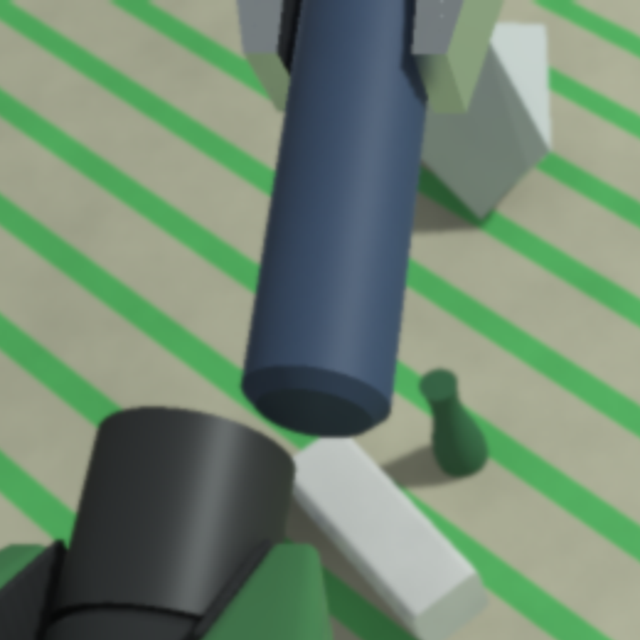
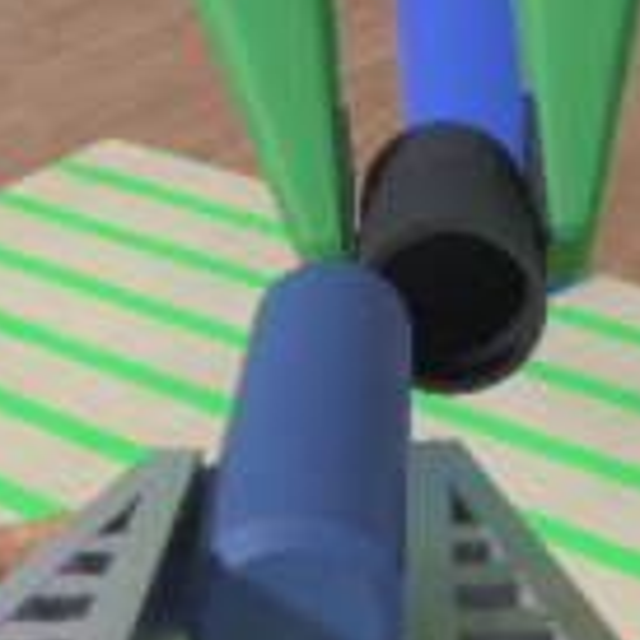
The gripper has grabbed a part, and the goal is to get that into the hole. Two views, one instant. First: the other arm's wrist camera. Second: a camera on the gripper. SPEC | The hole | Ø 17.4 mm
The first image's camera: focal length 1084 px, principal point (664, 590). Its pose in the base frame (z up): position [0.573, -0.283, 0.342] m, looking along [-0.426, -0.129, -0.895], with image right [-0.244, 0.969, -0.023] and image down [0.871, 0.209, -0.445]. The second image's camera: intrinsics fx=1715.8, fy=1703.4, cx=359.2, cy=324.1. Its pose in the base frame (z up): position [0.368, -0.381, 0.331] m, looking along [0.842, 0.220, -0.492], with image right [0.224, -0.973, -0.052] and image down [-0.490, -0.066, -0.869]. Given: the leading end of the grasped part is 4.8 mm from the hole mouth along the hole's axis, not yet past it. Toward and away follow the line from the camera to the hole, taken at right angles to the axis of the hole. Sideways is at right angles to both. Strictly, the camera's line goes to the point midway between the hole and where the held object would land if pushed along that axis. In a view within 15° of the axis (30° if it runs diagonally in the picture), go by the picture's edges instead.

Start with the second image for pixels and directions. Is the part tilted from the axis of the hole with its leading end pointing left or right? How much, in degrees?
0 degrees

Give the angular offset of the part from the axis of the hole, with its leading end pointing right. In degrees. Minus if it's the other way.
0

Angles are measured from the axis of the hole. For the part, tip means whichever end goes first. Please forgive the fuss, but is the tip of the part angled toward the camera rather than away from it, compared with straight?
No

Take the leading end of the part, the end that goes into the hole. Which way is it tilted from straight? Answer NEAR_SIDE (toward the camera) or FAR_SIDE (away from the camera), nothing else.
FAR_SIDE

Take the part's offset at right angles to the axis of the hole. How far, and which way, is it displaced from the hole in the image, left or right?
12 mm left

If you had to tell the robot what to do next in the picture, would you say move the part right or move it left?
I'd say move it right.

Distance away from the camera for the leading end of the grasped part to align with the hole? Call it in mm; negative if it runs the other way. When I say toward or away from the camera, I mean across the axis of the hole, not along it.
0

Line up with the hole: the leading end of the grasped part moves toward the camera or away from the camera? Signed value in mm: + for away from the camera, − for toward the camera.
0

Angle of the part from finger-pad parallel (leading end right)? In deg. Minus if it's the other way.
0
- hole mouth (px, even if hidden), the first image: (199, 453)
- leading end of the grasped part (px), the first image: (315, 414)
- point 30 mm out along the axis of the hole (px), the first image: (246, 229)
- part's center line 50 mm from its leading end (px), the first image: (366, 44)
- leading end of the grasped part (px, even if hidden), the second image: (331, 328)
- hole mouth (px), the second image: (450, 309)
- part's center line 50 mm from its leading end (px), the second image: (303, 555)
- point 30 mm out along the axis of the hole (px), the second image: (459, 443)
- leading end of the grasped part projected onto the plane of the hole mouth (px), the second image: (333, 309)
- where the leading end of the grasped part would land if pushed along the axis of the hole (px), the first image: (308, 453)

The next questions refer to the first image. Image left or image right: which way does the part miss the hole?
Image right
